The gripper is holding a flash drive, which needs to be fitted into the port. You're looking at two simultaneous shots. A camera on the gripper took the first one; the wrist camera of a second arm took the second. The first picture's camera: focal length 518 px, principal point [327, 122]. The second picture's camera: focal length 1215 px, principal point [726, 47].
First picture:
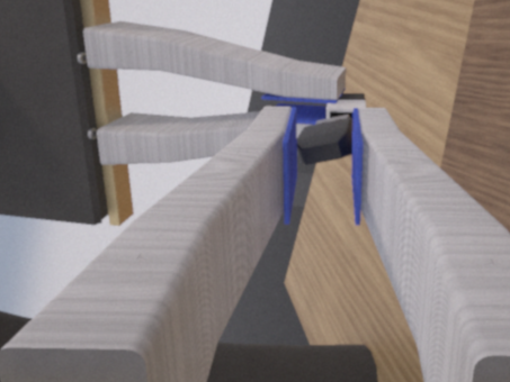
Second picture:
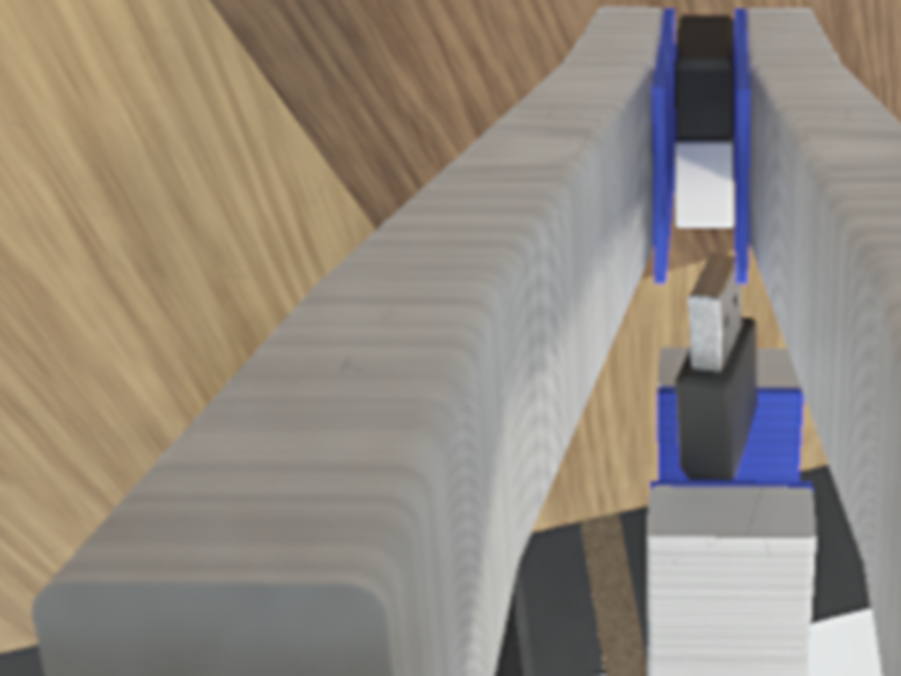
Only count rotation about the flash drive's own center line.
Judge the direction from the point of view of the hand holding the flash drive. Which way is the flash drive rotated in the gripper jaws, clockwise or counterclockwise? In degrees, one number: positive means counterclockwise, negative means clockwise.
14
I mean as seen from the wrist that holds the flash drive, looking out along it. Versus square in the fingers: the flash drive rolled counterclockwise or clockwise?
counterclockwise
